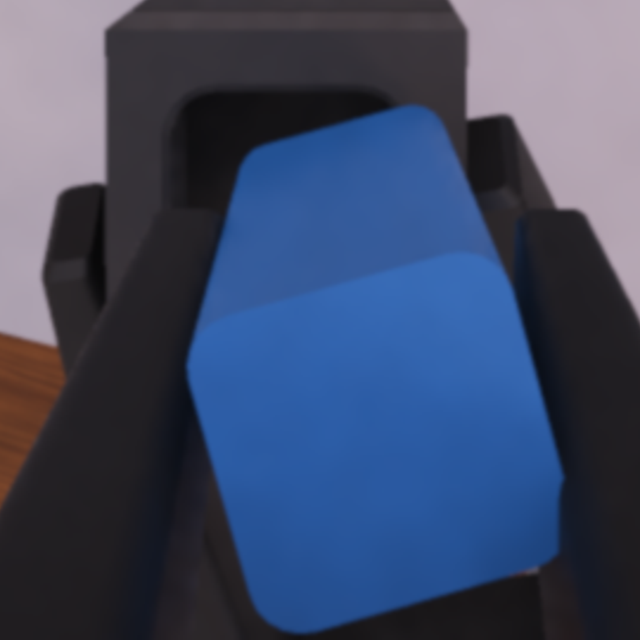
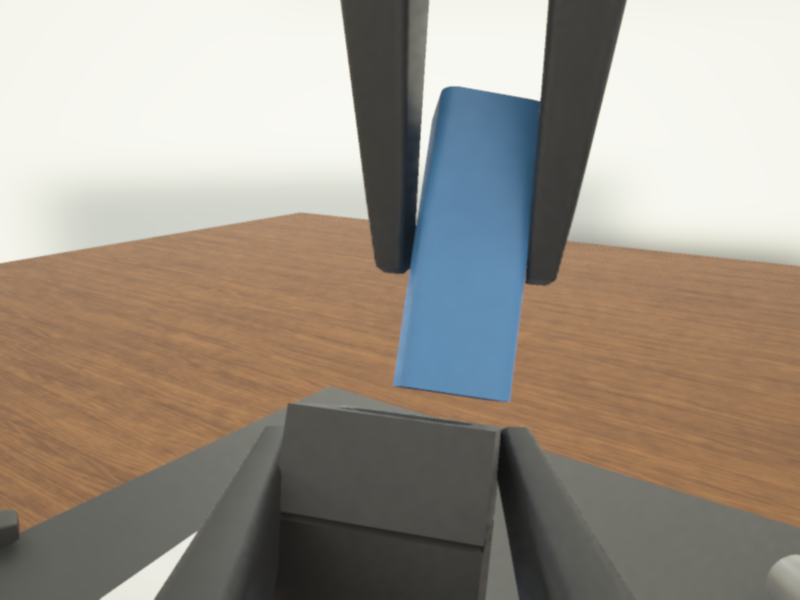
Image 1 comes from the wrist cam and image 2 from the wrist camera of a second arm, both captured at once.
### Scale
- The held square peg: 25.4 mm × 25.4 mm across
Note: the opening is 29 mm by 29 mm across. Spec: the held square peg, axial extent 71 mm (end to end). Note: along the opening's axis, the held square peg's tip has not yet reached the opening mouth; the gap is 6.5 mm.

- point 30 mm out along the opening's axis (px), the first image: (275, 274)
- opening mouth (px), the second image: (407, 416)
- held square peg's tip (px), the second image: (448, 393)
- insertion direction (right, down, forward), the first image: [-0.03, -0.06, 1.00]
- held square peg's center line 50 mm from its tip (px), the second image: (475, 192)

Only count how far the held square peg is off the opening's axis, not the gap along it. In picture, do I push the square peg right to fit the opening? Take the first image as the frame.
No

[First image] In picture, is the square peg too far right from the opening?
Yes

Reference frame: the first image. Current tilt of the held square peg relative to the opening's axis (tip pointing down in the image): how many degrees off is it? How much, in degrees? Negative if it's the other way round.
0

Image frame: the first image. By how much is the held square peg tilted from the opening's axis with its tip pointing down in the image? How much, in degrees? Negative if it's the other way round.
0

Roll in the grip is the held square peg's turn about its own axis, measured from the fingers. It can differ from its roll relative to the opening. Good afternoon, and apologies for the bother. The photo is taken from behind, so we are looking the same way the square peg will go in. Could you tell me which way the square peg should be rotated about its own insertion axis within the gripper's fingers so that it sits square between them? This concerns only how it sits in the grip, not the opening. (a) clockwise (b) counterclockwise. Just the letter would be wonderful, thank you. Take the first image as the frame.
a

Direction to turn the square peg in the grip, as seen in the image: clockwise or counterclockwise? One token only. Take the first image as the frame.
clockwise
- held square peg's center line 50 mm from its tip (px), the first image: (373, 358)
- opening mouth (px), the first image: (286, 208)
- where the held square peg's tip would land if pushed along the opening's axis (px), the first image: (361, 214)
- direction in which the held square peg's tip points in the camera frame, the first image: [-0.05, -0.05, 1.00]
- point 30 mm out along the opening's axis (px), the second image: (422, 293)

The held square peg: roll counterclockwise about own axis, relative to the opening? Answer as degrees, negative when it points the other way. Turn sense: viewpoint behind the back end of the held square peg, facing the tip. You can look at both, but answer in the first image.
15

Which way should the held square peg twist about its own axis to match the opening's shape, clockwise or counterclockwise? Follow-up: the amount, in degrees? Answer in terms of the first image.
clockwise, 15°
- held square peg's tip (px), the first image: (361, 227)

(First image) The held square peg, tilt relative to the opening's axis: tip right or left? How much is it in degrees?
left, 1°
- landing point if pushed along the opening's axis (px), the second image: (445, 421)

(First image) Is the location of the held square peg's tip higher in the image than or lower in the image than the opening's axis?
lower

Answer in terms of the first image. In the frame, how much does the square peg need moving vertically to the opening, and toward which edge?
0.8 mm, toward the top edge
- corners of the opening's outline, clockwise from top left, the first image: (168, 92), (404, 92), (403, 323), (169, 324)
